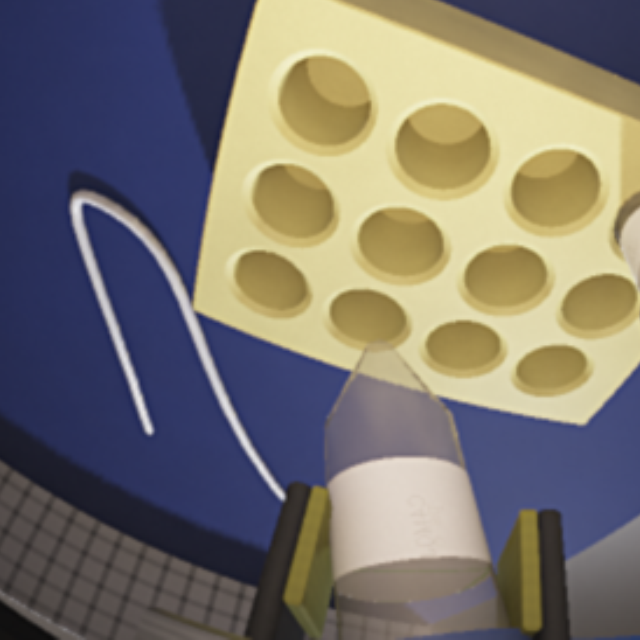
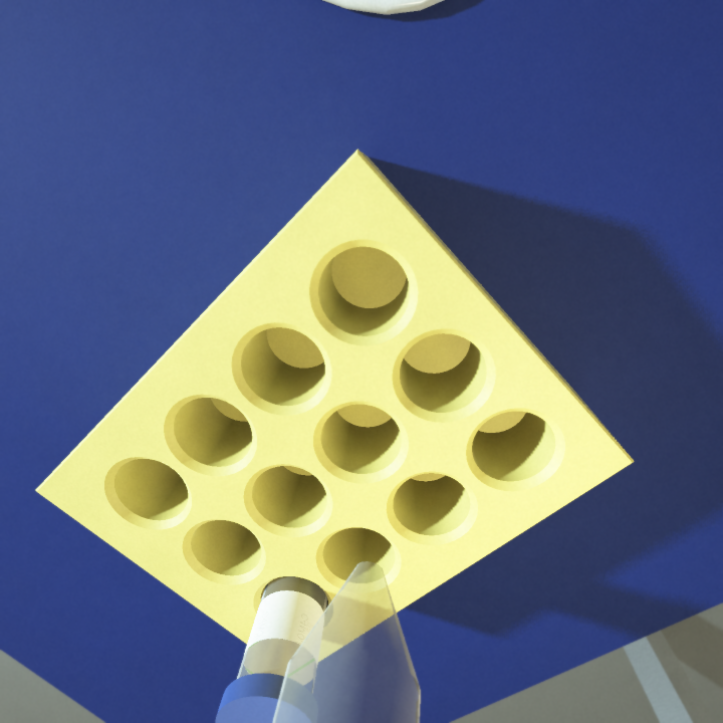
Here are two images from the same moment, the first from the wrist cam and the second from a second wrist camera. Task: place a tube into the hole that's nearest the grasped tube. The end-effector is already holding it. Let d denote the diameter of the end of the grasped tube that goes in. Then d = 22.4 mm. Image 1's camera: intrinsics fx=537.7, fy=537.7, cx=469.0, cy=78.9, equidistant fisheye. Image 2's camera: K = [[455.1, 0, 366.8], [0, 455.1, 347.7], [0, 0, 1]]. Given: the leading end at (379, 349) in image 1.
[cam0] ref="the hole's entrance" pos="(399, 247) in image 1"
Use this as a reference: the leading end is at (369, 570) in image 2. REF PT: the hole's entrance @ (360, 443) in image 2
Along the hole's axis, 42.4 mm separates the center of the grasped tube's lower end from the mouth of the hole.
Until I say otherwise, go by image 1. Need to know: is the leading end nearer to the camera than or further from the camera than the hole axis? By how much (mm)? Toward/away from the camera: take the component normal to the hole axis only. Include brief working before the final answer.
Image 1: leading end at (379, 349), hole at (399, 247)
Image 2: leading end at (369, 570), hole at (360, 443)
Let g be the gap along the axis, d the offset away from image 1's camera, and s the offset to the right in image 1
s ≈ -0.7 mm
In image 1 it looks 21.4 mm out along the axis: 0.6 g + 0.8 d = 21.4
In image 2 it looks 24.7 mm out along the axis: 0.54 g - 0.41 d + 0.73 s = 24.7
Solving: g = 42.7 mm, d = -5.3 mm
Final answer: Nearer, 5.3 mm
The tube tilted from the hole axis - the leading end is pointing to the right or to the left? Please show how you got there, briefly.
Leading end at (379, 349)
50 mm back along its center line: (415, 588)
If it were straight, that would be at (341, 586)
The difference has a component of 73.4 px to the right
At about 7.32 px/mm, that's 73.4 / 7.32 = 10.0 mm
Its back end leans asin(10.0 / 50) = 12° that way, so its leading end points to the left
Final answer: Left
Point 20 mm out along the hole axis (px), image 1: (391, 296)
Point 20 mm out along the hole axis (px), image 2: (355, 488)
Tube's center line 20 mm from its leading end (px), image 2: (352, 681)
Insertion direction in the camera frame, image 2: [0.05, -0.35, 0.93]
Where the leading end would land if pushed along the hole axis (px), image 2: (376, 451)
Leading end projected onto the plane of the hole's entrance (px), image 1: (400, 231)
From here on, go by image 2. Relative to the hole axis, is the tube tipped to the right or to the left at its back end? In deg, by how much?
Left, 4°
